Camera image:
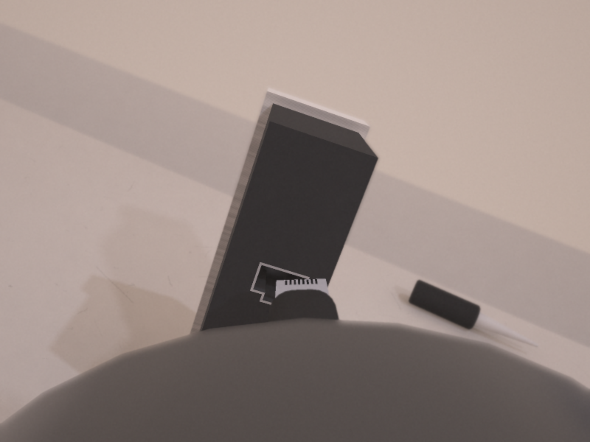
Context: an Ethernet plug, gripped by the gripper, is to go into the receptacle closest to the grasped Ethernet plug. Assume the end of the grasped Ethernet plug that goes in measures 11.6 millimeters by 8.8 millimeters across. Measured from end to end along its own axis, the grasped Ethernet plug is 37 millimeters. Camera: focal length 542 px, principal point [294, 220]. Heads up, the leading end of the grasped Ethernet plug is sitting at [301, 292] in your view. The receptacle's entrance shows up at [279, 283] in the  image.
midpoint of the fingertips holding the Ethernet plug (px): [304, 335]
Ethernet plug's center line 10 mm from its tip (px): [302, 307]
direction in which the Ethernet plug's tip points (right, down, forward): [-0.01, -0.20, 0.98]
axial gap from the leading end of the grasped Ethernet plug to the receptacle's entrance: 13 mm
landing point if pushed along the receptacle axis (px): [300, 269]

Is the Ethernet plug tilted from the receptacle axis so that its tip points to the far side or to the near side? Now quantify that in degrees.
7.0 degrees to the far side

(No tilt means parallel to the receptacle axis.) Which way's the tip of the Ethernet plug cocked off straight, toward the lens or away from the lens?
Away

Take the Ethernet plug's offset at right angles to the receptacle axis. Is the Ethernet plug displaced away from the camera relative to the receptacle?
No

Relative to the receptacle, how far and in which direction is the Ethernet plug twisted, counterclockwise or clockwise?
It's twisted 20.6° counterclockwise.
